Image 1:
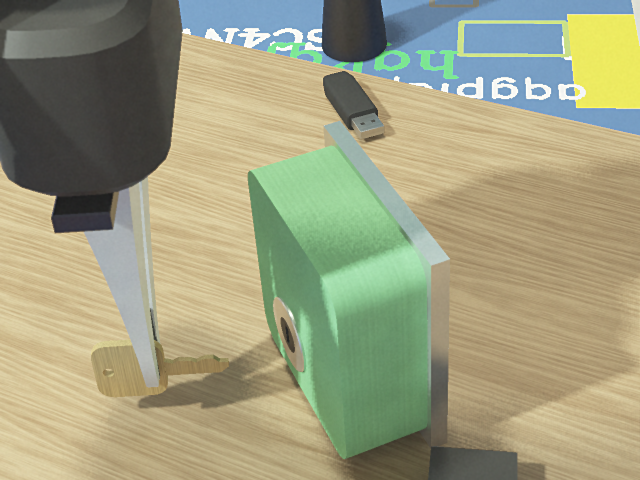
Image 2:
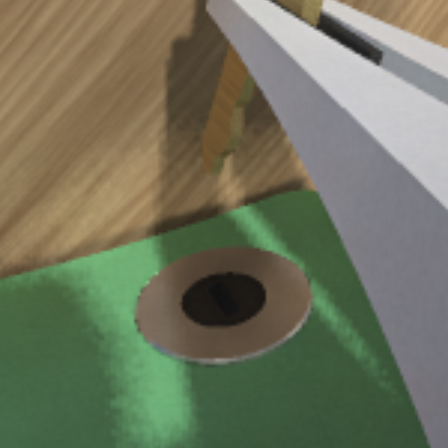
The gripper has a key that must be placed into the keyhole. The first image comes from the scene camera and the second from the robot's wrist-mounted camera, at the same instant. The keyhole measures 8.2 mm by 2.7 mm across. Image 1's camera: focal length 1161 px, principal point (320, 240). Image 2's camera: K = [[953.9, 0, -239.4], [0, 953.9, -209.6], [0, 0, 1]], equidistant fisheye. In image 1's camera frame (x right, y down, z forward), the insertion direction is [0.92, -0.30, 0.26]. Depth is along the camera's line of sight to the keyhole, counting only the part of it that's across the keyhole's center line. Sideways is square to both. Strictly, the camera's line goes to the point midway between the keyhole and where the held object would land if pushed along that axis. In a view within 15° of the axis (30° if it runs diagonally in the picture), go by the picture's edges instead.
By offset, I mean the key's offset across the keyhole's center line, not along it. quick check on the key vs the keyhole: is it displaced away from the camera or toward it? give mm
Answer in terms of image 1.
away from the camera, 2 mm
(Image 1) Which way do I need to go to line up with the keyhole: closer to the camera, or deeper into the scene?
Closer to the camera.
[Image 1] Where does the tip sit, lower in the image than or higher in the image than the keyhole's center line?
lower
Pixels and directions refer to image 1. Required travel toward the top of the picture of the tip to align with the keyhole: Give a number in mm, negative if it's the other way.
2
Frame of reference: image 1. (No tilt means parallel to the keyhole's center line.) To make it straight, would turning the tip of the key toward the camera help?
No
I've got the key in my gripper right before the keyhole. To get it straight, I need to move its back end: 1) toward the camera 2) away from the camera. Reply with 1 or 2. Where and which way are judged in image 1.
1
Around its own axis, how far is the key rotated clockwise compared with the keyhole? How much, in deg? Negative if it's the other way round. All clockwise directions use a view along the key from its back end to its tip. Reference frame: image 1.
-2
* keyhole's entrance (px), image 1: (287, 334)
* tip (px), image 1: (228, 362)
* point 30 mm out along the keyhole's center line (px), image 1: (208, 362)
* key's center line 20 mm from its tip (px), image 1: (172, 365)
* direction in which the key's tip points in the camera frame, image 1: [1.00, -0.06, 0.00]
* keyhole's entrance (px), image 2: (223, 299)
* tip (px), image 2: (211, 171)
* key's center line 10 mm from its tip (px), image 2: (230, 110)
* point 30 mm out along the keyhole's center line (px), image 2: (218, 138)
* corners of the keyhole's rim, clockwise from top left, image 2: (206, 287), (222, 282), (241, 311), (225, 317)
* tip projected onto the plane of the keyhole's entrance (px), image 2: (215, 289)
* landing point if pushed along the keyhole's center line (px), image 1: (288, 341)
